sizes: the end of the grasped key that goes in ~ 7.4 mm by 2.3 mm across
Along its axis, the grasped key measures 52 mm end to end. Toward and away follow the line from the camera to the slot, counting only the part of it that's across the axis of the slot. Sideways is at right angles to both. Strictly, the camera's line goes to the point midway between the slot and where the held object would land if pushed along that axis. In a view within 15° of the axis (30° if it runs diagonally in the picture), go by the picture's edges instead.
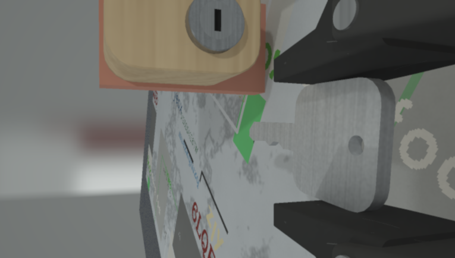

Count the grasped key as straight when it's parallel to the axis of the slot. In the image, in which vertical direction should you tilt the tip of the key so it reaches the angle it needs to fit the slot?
Down

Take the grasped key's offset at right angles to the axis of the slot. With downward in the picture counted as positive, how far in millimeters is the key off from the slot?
+40 mm
